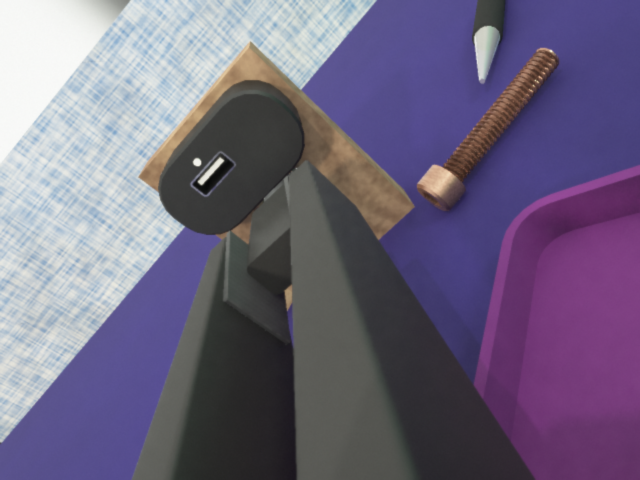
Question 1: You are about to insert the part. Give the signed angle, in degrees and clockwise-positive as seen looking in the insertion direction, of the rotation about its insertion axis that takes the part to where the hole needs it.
-2°
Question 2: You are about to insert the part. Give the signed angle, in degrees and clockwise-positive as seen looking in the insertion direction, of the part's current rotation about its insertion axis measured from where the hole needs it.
+2°
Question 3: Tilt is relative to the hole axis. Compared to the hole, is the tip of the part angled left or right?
Right.
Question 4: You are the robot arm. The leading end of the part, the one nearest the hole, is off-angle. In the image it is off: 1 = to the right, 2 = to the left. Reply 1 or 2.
1
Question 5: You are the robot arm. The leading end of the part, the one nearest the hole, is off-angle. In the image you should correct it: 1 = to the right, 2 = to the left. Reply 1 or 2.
2
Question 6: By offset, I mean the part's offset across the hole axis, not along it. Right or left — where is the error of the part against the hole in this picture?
Right
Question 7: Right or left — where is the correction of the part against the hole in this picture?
Left
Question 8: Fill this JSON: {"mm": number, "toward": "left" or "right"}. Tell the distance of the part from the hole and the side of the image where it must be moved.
{"mm": 19.5, "toward": "left"}
